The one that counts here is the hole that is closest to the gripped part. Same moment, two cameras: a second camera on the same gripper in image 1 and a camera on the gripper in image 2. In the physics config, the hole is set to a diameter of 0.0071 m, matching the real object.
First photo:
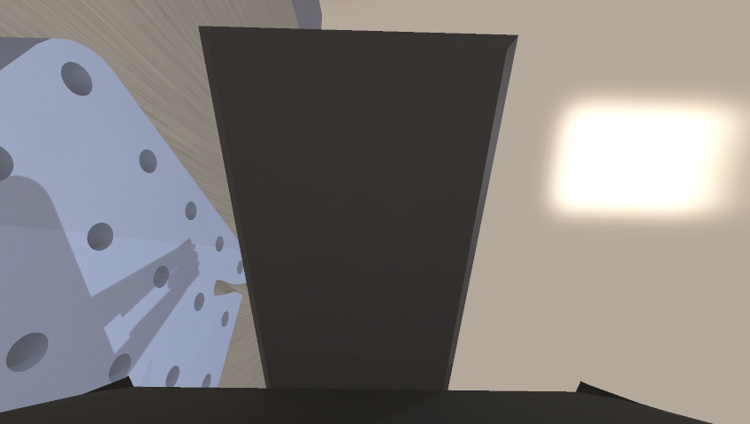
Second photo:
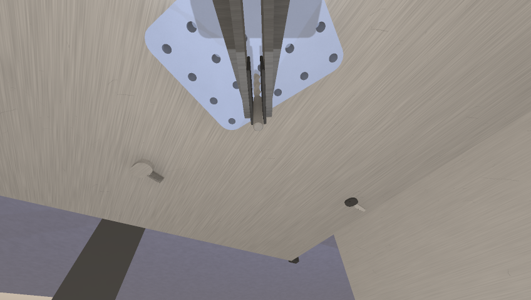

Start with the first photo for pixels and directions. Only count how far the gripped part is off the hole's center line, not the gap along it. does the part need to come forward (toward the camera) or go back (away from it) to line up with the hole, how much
forward, 2.9 mm
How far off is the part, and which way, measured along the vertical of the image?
3.2 mm toward the bottom
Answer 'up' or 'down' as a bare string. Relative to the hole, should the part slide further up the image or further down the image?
up
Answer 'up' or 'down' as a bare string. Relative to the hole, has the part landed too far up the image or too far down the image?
down
